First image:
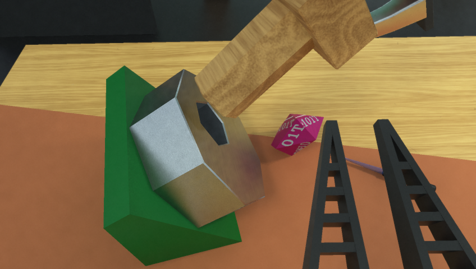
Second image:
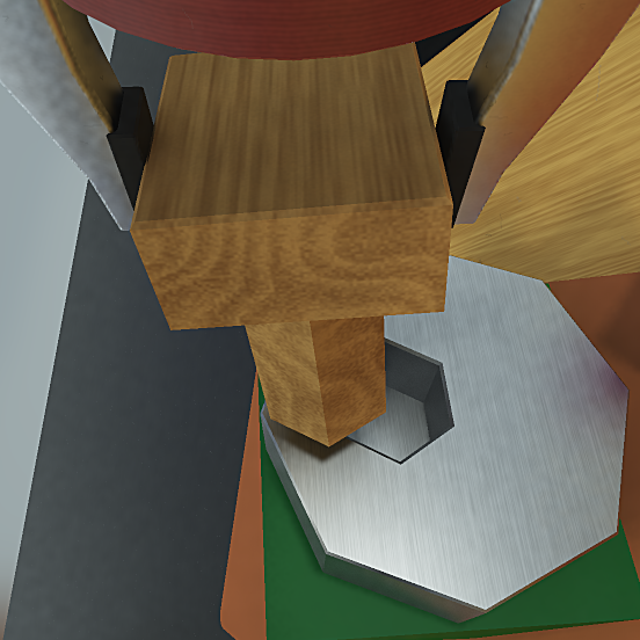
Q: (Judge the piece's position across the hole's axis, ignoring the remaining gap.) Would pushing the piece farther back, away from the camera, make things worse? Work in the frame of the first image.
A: No
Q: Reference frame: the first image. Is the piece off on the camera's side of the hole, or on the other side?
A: the camera's side
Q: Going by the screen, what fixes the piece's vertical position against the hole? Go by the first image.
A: Bring it lower
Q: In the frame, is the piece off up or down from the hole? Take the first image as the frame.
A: up
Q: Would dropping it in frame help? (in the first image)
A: Yes
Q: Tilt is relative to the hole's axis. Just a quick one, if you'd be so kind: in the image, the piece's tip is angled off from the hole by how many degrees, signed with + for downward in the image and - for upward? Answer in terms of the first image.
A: +11.0°
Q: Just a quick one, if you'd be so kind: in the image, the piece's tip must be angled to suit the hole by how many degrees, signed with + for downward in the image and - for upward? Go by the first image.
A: -11.0°
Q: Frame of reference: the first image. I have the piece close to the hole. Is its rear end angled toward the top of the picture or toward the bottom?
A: Top
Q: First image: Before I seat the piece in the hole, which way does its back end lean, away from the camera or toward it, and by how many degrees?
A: Away from the camera, by 3.7 degrees.
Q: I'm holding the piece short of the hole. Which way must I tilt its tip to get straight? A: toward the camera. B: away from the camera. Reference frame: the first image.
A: B
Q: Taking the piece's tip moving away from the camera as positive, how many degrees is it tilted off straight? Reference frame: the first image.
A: -3.7°
